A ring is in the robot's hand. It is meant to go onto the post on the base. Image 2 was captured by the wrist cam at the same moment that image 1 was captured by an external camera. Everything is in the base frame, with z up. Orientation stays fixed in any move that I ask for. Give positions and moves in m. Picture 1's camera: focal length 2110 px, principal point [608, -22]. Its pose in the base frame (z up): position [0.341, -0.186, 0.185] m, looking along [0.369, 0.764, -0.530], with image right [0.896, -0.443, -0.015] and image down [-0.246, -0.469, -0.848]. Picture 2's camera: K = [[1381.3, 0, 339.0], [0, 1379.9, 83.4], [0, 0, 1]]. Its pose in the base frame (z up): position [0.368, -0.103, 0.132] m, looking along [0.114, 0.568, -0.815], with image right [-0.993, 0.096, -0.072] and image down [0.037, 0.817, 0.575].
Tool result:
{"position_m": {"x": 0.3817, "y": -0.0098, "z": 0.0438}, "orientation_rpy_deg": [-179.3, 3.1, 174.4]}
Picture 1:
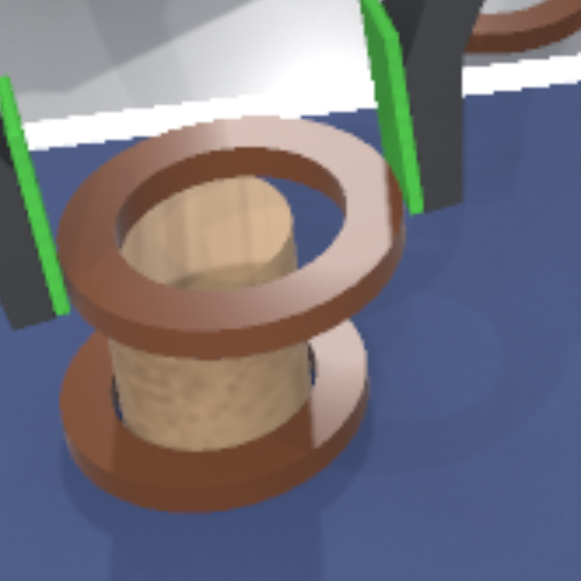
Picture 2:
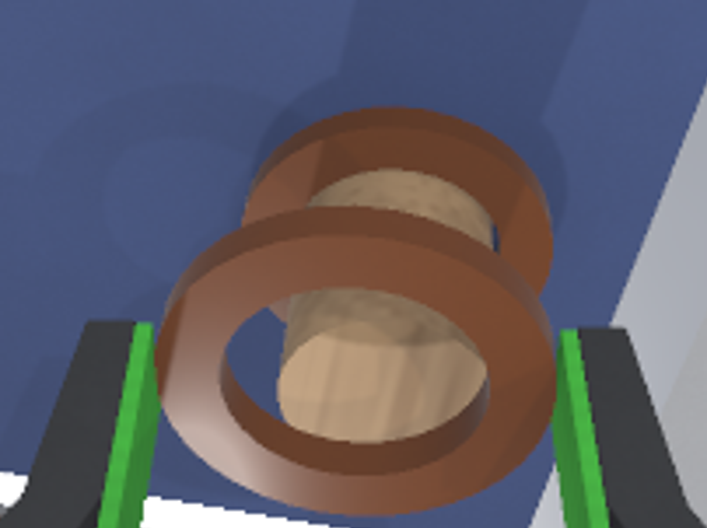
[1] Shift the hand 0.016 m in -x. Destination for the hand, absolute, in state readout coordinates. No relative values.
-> {"x": 0.3657, "y": -0.0098, "z": 0.0438}
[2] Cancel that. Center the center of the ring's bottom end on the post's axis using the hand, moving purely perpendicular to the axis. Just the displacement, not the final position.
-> {"x": -0.0013, "y": 0.0148, "z": 0.0000}
